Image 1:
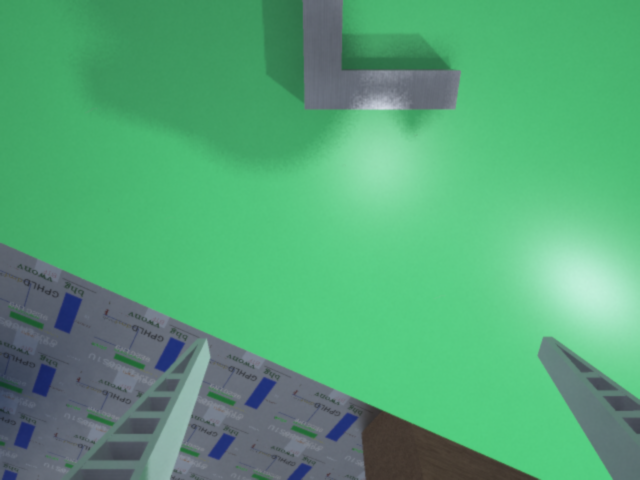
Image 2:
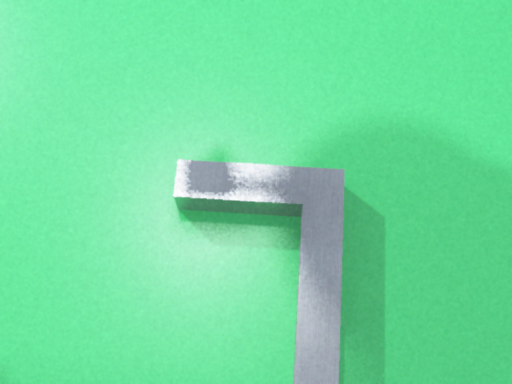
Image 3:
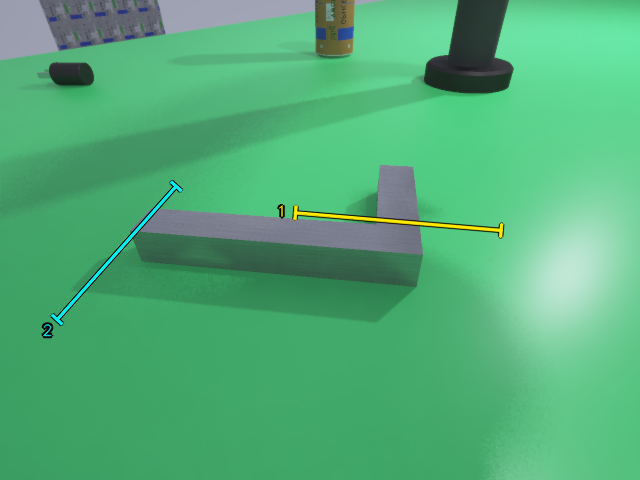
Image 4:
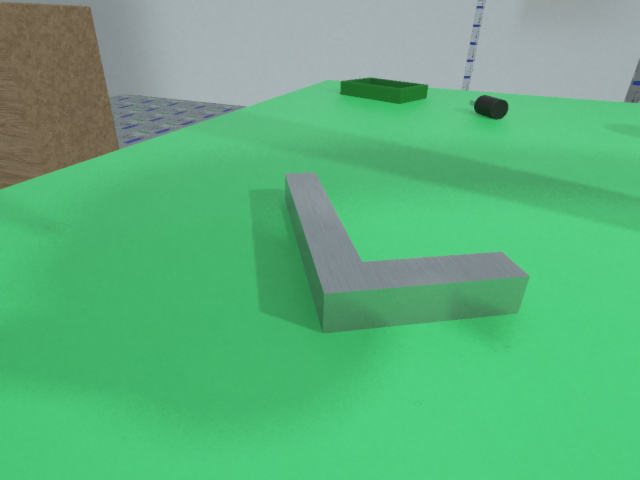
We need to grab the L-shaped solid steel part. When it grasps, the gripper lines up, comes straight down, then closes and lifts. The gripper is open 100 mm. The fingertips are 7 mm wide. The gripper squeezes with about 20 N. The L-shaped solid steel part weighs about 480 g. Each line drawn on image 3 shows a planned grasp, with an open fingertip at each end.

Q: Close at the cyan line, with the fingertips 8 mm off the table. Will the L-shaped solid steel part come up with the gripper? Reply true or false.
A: false
